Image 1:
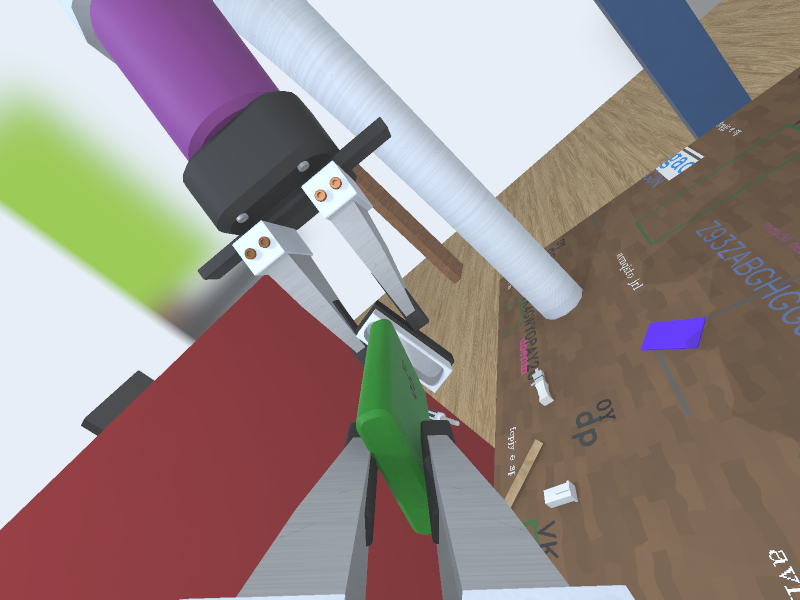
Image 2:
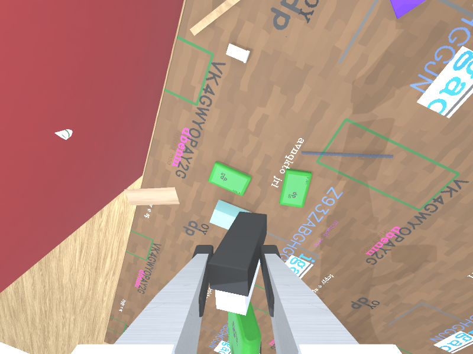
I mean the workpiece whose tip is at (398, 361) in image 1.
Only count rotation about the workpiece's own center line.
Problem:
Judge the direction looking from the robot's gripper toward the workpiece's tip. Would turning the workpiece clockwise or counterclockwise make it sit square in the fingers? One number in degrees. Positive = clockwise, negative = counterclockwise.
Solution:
+23
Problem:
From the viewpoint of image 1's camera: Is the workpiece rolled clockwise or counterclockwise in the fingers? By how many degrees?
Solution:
Counterclockwise, 23°
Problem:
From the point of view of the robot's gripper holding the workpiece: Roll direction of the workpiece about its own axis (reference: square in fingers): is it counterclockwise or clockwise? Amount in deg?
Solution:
Counterclockwise, 23°
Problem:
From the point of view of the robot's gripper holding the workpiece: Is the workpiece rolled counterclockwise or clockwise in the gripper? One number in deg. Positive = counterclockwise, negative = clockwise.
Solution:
+23
